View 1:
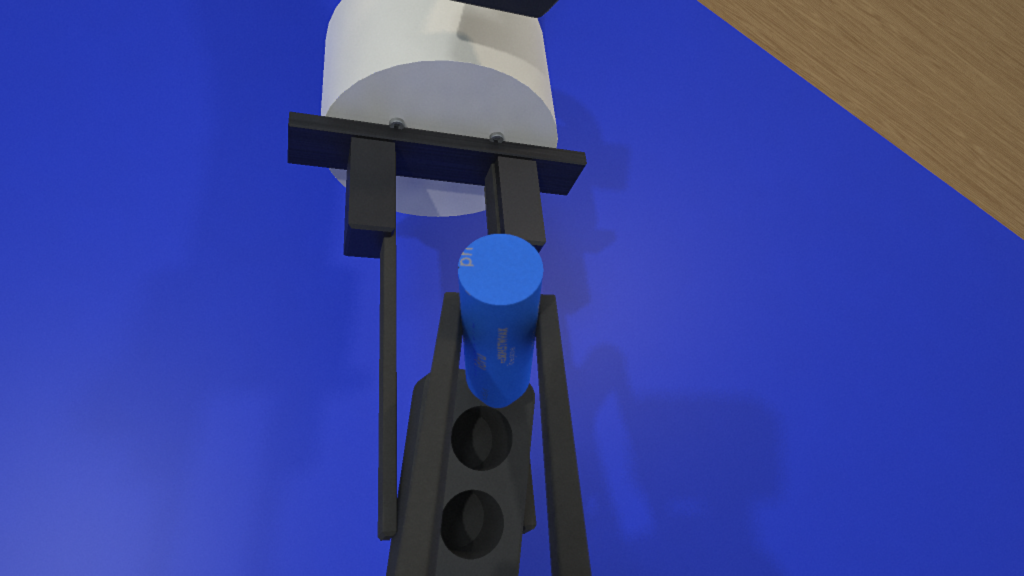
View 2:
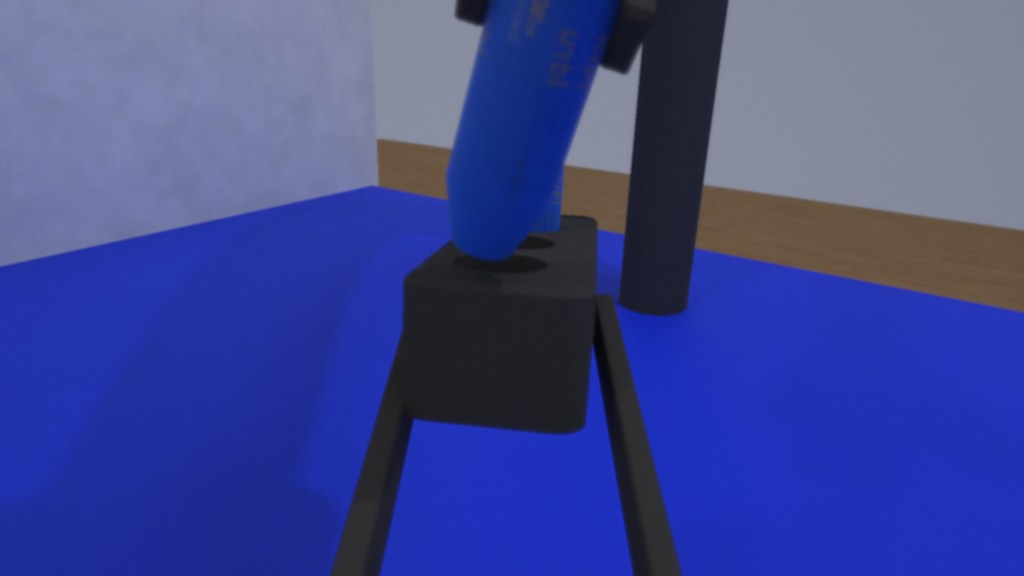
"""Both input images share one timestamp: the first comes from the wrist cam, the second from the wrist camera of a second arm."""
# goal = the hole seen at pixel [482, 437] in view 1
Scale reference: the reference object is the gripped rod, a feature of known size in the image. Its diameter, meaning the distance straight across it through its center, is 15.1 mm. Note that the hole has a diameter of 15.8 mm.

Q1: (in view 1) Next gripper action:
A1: Tilt the gripped rod's tail end 14° right and 17° down in the image, pivoting on its tip. Move the gripped rod 2.5 mm left and 11.4 mm down in the image. Then guide it straight in.
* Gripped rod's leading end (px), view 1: (497, 389)
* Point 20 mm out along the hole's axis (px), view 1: (503, 435)
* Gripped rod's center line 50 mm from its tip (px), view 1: (500, 280)
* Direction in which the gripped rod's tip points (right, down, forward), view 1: [-0.03, 0.53, 0.85]
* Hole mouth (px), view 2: (500, 262)
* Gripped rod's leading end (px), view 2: (482, 242)
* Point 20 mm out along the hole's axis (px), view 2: (506, 139)
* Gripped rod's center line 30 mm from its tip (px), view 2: (544, 37)
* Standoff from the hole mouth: 5.4 mm
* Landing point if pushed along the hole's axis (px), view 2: (480, 277)
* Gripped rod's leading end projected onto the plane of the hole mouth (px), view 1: (492, 391)
